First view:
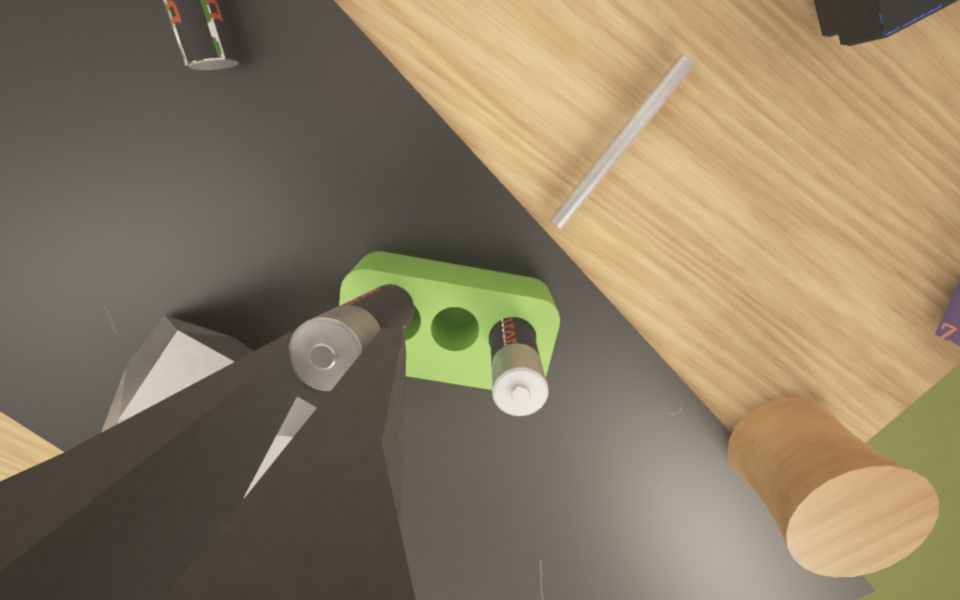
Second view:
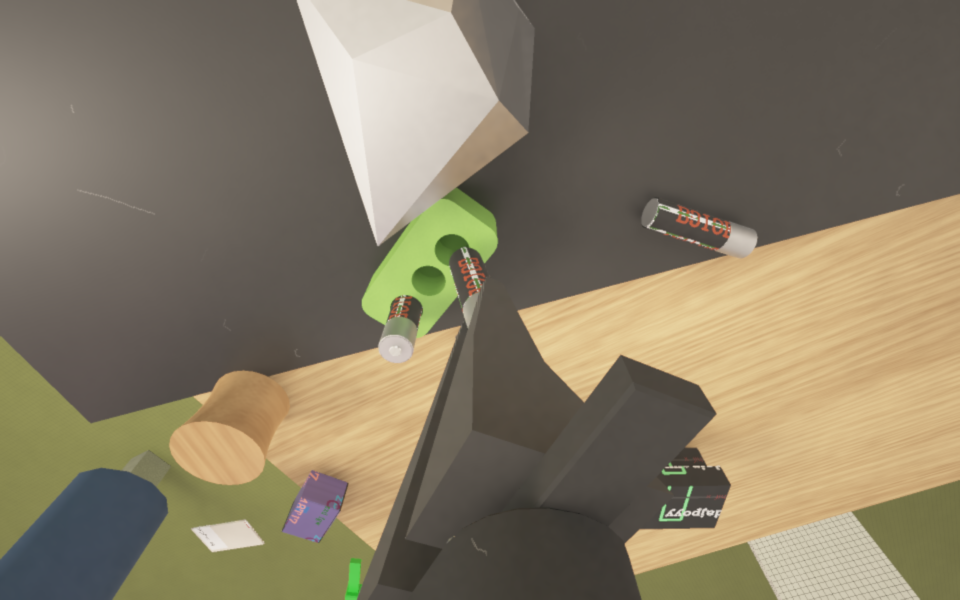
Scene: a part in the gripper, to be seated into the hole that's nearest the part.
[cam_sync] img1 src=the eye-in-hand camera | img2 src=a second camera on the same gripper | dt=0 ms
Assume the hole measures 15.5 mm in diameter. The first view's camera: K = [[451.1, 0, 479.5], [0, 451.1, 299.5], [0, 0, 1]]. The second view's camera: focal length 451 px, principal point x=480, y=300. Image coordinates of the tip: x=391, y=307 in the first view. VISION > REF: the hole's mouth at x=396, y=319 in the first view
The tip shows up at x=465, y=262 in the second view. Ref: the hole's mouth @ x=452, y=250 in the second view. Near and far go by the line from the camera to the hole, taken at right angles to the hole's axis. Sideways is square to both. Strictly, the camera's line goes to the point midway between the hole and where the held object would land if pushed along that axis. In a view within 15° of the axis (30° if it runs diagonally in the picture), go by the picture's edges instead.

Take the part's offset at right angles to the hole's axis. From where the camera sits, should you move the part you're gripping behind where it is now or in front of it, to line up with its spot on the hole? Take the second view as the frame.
In front
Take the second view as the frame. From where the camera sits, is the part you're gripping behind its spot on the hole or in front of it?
Behind
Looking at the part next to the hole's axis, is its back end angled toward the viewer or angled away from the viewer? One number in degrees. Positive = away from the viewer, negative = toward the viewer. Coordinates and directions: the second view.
1.1
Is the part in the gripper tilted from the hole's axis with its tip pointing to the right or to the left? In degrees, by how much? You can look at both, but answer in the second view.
left, 11.6 degrees
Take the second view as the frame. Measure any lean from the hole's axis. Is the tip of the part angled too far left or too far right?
Too far left
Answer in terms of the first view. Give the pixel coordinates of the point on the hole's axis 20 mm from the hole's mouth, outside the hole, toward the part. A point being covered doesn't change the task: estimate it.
x=383, y=348
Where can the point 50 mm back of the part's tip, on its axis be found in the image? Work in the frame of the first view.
x=324, y=355
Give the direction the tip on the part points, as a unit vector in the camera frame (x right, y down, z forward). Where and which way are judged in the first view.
[0.05, -0.16, 0.99]
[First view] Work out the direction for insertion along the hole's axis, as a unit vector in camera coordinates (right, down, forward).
[0.00, -0.35, 0.94]
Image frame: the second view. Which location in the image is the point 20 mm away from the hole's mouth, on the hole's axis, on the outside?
x=449, y=271
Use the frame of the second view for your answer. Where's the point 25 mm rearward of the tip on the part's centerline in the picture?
x=476, y=292
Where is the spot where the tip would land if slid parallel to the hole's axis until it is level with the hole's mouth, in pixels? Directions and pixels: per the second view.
x=465, y=256
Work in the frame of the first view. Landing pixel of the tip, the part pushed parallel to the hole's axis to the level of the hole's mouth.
x=394, y=300
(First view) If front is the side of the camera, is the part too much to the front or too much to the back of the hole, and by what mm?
Too much to the front, 5.6 mm.
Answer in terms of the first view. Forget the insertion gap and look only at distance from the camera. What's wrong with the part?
Too close to the camera.
